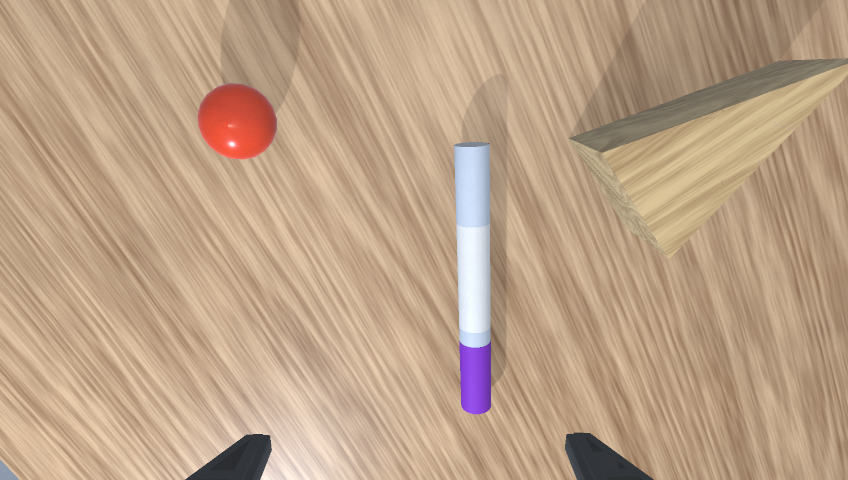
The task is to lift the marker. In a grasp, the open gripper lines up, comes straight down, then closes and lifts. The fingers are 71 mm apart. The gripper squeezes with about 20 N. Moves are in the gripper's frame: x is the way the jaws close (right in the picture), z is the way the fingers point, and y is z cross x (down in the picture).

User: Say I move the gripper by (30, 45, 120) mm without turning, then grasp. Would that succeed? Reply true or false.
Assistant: false

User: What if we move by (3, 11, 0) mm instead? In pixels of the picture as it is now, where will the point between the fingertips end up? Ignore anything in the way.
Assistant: (430, 477)

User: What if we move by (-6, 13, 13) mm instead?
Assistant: (396, 445)

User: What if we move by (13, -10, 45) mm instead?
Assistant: (459, 317)

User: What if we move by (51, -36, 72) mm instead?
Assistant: (560, 217)

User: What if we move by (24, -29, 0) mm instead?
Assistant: (524, 336)

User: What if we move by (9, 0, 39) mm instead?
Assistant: (445, 353)
